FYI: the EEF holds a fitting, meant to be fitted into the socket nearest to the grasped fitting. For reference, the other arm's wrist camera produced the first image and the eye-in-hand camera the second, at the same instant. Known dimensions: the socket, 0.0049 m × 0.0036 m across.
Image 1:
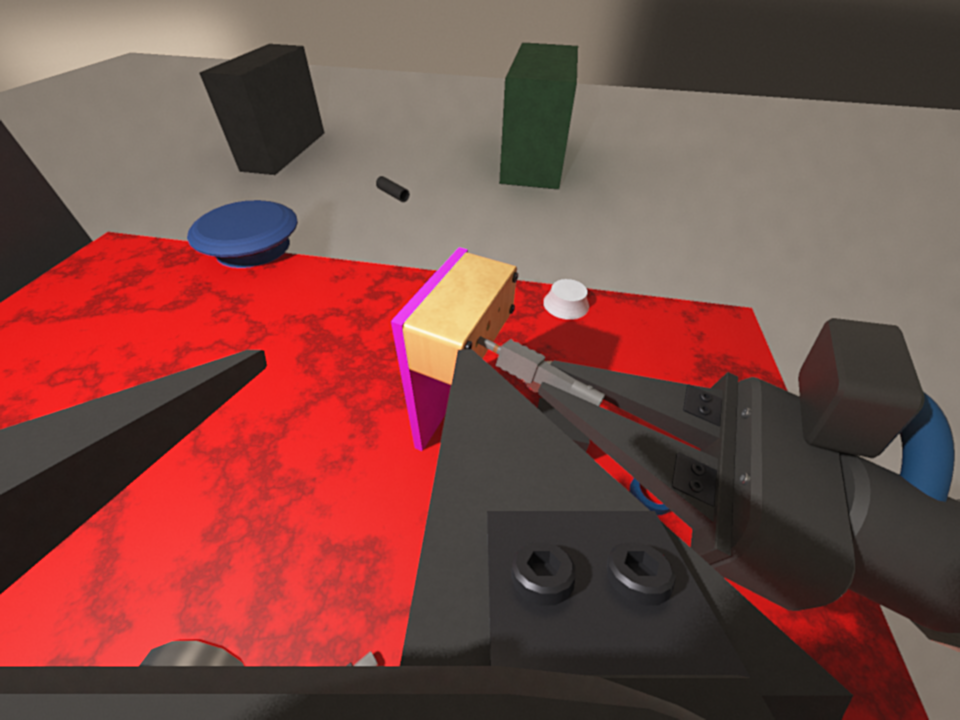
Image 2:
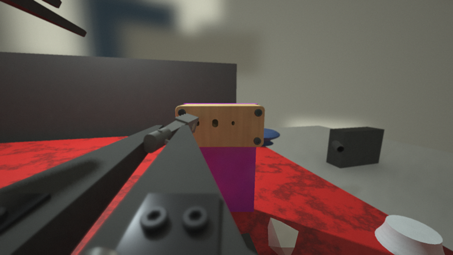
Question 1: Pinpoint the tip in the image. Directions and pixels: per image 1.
(479, 339)

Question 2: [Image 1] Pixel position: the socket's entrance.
(476, 343)

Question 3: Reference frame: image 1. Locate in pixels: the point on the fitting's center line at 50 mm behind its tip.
(567, 385)

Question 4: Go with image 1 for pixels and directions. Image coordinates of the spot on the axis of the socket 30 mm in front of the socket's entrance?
(531, 362)

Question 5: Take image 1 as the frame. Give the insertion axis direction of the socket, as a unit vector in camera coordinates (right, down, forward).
[-0.91, -0.32, 0.27]

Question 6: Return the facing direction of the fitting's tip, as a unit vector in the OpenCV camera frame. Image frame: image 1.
[-0.82, -0.45, 0.35]

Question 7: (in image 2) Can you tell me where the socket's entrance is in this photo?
(197, 123)

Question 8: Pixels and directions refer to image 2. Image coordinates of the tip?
(196, 119)

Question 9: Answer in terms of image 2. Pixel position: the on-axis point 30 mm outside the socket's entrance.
(190, 130)

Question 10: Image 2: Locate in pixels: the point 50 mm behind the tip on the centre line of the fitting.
(167, 134)

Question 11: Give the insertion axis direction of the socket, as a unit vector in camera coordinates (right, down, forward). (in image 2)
[0.00, -0.19, 0.98]

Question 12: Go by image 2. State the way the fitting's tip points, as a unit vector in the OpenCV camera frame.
[0.17, -0.21, 0.96]

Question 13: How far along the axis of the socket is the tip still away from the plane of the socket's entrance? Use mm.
1.2 mm

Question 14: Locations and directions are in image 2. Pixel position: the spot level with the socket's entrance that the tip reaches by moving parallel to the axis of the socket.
(197, 119)

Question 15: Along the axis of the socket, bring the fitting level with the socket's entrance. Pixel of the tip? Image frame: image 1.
(477, 339)

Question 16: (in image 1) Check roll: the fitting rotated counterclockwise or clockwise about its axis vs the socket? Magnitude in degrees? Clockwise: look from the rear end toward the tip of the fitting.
Can't tell exactly from this view: probably between 53 deg clockwise and 9 deg clockwise. A closer look or another angle would help.

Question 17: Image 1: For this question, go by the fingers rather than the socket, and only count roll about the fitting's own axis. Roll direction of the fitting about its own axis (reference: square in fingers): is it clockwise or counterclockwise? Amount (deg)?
Can't tell exactly from this view: probably between 45 deg clockwise and 1 deg clockwise. A closer look or another angle would help.

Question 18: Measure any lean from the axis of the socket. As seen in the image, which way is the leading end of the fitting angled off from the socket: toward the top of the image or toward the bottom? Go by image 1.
top

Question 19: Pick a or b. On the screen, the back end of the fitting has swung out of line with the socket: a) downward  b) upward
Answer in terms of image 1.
a

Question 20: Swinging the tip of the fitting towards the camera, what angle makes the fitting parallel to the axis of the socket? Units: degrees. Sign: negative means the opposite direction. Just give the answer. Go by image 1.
5

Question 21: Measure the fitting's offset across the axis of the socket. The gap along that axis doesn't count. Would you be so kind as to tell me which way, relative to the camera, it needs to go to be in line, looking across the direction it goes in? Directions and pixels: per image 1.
Away from the camera

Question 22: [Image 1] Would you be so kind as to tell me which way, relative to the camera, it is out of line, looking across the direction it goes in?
Toward the camera

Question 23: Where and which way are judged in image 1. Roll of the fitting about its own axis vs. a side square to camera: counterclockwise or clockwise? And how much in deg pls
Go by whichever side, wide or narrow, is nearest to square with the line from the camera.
Can't tell exactly from this view: probably between 1 deg clockwise and 54 deg counterclockwise. A closer look or another angle would help.
